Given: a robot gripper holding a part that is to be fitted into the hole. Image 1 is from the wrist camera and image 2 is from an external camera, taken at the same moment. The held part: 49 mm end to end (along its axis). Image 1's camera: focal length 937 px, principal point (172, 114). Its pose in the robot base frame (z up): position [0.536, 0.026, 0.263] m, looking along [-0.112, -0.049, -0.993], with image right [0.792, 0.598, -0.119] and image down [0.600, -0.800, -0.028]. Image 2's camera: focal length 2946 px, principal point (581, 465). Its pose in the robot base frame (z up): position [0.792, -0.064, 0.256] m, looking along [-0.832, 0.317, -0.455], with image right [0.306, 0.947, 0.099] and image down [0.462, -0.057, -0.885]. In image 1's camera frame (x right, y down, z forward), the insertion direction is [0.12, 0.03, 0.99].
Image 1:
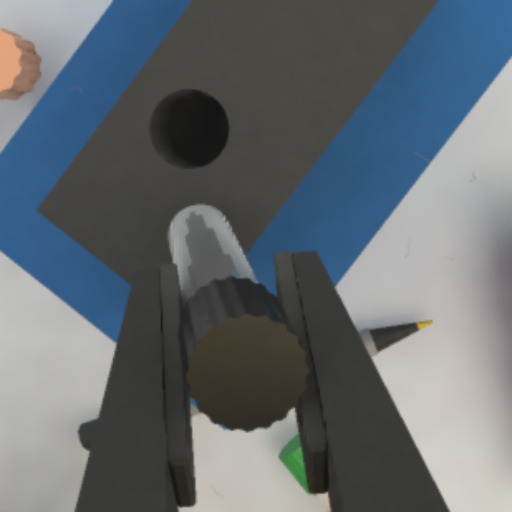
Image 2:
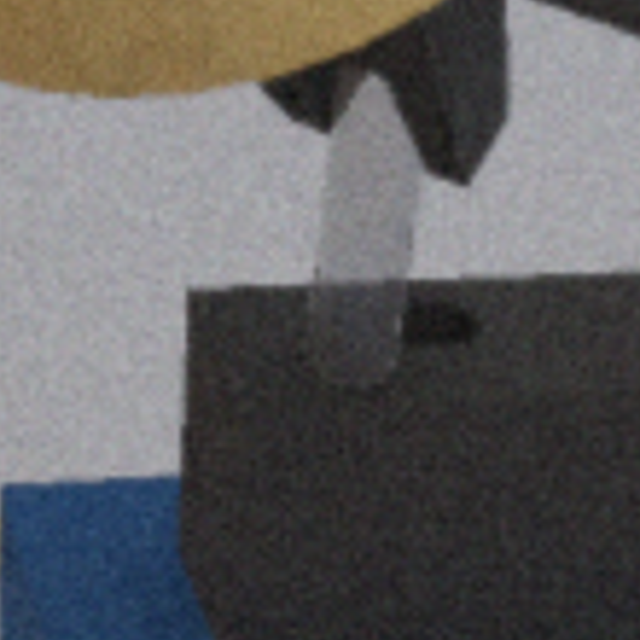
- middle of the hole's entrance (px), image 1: (189, 128)
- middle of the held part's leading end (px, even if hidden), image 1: (199, 233)
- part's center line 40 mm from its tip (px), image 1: (234, 336)
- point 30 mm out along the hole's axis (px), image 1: (162, 125)
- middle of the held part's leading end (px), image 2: (350, 361)
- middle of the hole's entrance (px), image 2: (428, 322)
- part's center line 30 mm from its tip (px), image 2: (381, 113)
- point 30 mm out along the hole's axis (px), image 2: (451, 49)
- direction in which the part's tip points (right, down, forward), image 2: [-0.15, 0.75, 0.65]
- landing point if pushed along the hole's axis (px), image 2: (349, 370)
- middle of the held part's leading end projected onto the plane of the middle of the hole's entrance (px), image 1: (199, 233)
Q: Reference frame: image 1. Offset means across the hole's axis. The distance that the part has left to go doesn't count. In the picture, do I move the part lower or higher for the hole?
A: Move it higher in the picture.
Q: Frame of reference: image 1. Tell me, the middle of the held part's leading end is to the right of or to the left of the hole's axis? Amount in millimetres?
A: right, 1.6 mm
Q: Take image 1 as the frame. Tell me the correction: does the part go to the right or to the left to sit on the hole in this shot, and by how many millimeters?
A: To the left, 1.6 millimeters
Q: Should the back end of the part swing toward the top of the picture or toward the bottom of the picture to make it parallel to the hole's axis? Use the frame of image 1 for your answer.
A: up
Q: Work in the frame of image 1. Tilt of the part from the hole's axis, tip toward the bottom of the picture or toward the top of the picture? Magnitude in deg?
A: up, 9°
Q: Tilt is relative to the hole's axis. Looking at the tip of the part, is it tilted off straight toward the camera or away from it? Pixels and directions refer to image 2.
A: Away
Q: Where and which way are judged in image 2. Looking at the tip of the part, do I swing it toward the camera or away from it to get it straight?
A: Toward
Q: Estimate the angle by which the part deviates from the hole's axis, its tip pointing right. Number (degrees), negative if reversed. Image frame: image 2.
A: -3
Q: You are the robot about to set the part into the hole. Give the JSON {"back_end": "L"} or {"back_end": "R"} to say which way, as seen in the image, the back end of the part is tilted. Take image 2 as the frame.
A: {"back_end": "R"}
